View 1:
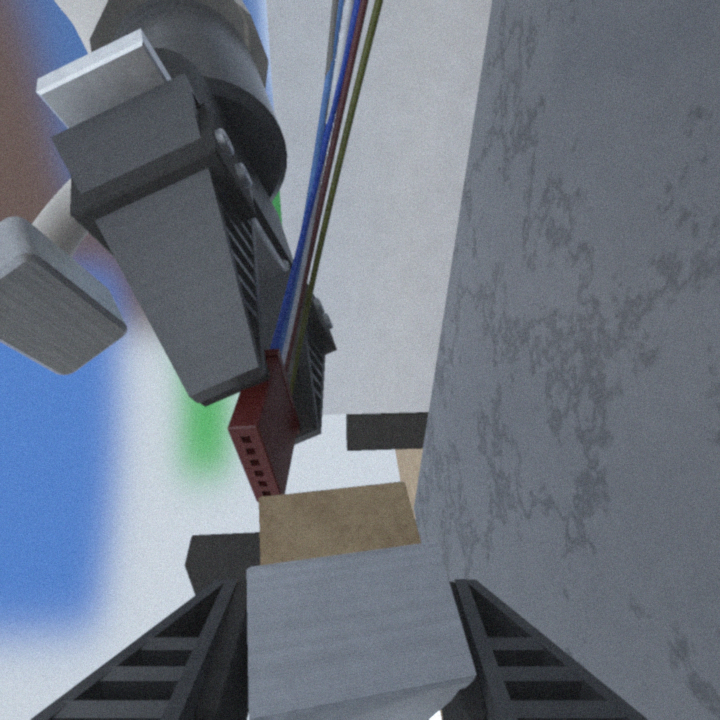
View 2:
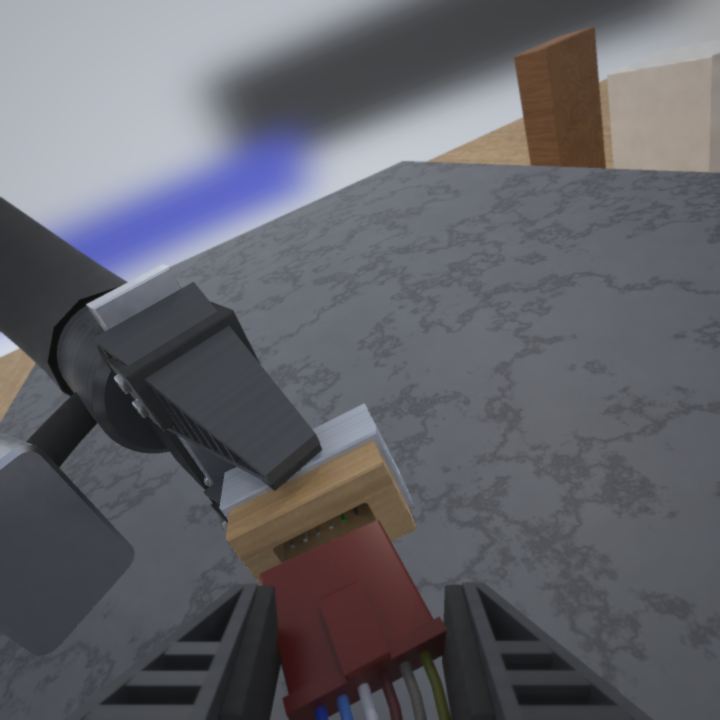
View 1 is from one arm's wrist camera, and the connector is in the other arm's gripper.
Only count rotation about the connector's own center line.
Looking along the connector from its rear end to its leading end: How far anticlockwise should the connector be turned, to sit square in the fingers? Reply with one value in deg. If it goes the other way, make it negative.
-8.8
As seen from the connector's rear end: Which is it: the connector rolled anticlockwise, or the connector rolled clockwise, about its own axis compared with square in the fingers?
Anticlockwise
